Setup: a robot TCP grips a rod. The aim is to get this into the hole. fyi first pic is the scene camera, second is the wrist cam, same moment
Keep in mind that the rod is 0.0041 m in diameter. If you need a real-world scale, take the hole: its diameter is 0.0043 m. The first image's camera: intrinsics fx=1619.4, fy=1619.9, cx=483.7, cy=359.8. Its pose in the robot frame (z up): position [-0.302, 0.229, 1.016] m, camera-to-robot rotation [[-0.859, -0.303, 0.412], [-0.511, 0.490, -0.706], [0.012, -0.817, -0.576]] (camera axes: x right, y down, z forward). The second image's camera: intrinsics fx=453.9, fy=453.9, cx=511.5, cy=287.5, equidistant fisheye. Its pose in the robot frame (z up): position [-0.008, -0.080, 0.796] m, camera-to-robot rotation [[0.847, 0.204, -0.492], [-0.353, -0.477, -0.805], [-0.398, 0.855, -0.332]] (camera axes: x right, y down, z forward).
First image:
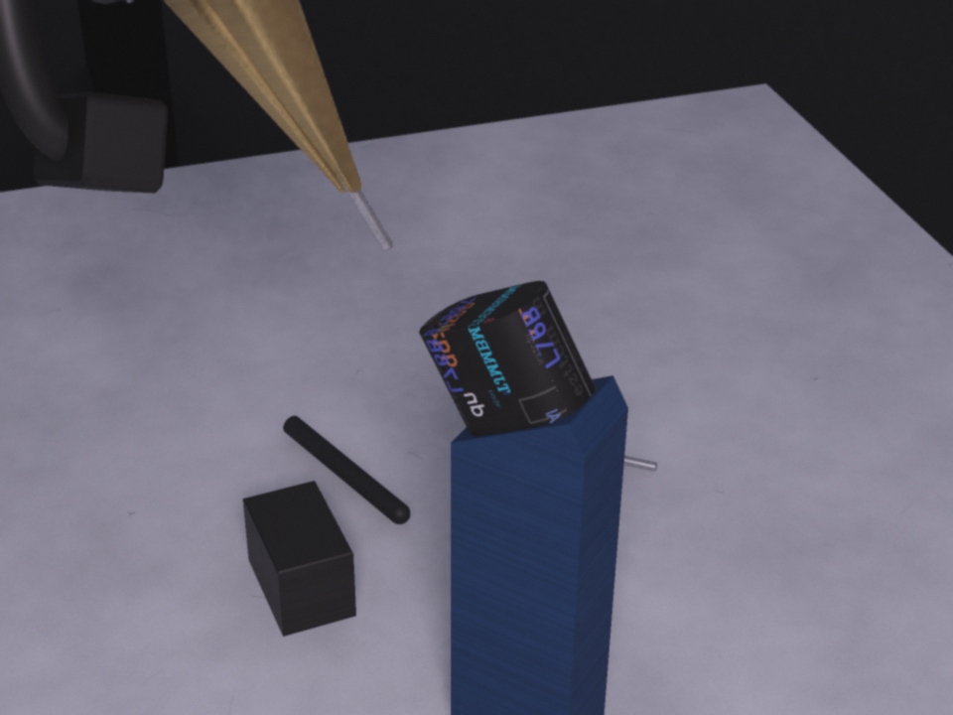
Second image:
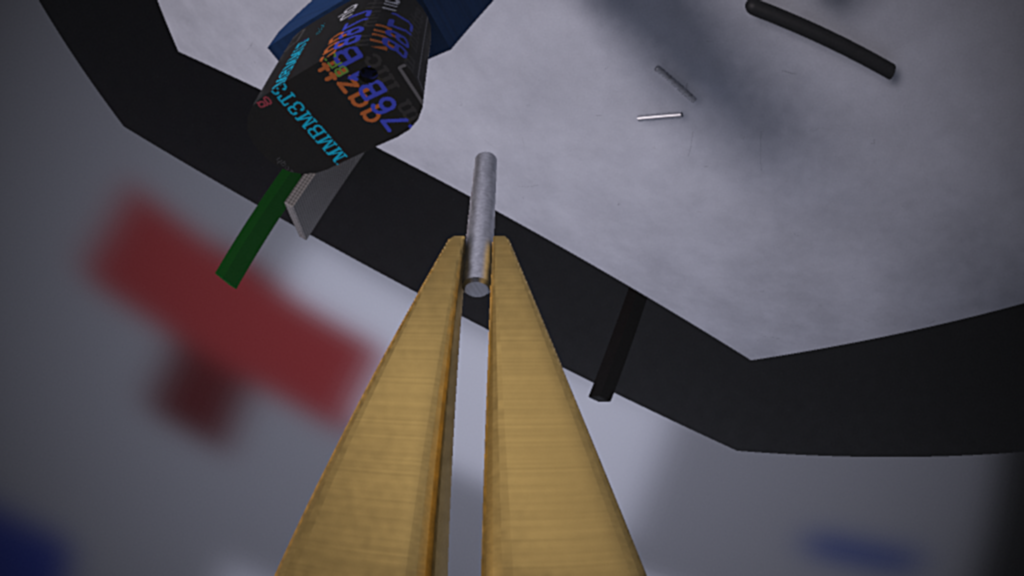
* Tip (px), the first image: (388,247)
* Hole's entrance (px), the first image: (439,323)
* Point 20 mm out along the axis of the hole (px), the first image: (410,265)
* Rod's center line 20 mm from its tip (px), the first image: (356,195)
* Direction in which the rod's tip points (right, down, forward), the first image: [0.47, 0.78, 0.41]
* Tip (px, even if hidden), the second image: (486,159)
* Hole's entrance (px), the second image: (368,74)
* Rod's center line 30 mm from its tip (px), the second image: (476,286)
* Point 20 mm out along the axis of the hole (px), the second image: (352,131)
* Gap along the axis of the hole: 22.8 mm
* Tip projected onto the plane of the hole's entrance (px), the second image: (481,92)
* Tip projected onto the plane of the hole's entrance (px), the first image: (420,310)
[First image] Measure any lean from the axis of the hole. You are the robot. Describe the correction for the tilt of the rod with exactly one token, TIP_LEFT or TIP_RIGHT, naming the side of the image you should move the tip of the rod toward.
TIP_LEFT
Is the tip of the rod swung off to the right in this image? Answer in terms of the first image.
Yes.
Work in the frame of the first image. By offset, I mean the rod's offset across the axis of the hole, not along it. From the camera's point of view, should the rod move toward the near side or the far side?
Toward the near side.
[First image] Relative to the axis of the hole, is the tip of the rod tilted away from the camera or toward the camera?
Away
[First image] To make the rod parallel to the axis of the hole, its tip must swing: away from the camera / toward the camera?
Toward
